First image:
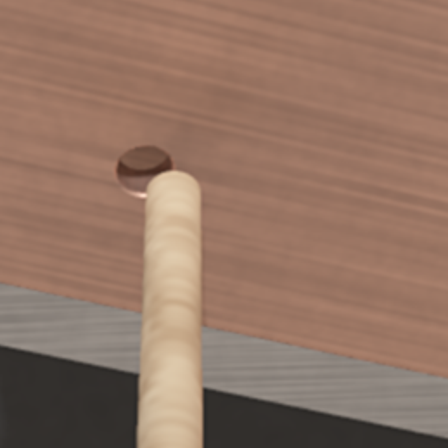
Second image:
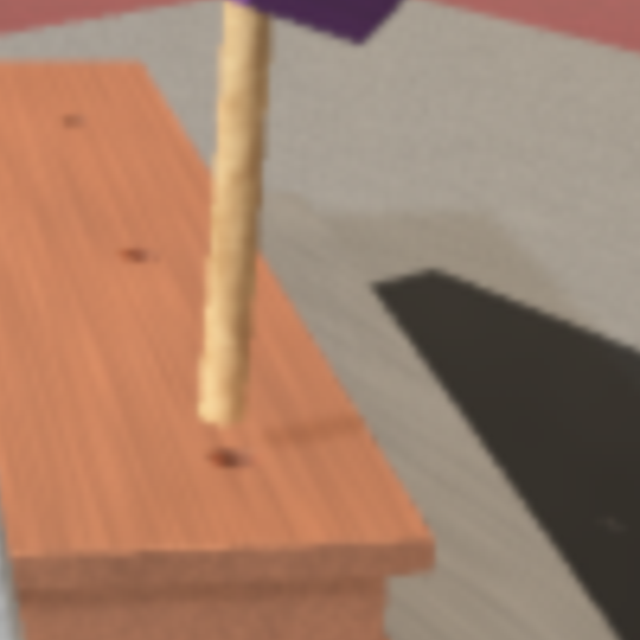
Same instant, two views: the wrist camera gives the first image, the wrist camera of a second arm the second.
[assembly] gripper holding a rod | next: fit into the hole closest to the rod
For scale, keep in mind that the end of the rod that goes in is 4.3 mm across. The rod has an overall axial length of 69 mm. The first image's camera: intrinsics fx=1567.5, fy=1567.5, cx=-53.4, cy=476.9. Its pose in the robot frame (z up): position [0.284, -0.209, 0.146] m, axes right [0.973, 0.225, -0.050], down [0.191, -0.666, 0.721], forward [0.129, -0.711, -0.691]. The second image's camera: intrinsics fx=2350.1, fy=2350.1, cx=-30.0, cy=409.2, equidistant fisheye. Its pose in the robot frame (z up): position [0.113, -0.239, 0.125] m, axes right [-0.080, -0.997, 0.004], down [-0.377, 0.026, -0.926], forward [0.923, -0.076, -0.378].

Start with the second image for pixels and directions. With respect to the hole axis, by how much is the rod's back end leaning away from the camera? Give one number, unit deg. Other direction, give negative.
-3

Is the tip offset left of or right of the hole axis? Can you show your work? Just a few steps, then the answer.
Tip at (222, 414), hole at (233, 458)
Gap along the axis ≈ 3.6 mm
Pushed straight in, it lands at (220, 450)
Its miss has a component of 13.6 px left
Scale that way ≈ 10.63 px/mm
Offset = 13.6 / 10.63 = 1.3 mm
Answer: Left

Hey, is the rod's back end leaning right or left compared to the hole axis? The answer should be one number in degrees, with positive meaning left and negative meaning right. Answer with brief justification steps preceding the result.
Tip at (222, 414)
30 mm back along its center line: (242, 109)
If it were straight, that would be at (236, 104)
The difference has a component of 7.2 px right
At about 11.21 px/mm, that's 7.2 / 11.21 = 0.6 mm
Its back end leans asin(0.6 / 30) = 1° that way, so its tip points left
Answer: -1

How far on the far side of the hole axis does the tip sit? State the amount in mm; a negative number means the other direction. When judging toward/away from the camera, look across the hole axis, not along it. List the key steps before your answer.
The second image: tip at (222, 414), hole at (233, 458)
The first image: tip at (173, 194), hole at (144, 171)
Let g be the gap along the axis, d the offset away from the second image's camera, and s the offset to the right in the second image
s ≈ -1.3 mm
In the second image it looks 4.0 mm out along the axis: 0.92 g + 0.39 d = 4.0
In the first image it looks 2.1 mm across the axis (right is positive): 0.84 d - 0.54 s = 2.1
Solving: g = 3.6 mm, d = 1.7 mm
Answer: 1.7
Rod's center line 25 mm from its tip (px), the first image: (170, 408)
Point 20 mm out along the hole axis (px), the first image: (154, 332)
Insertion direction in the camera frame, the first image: [0.05, -0.72, 0.69]
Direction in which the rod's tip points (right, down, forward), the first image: [0.11, -0.72, 0.69]
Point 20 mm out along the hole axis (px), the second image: (243, 255)
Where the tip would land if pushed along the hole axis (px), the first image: (171, 167)
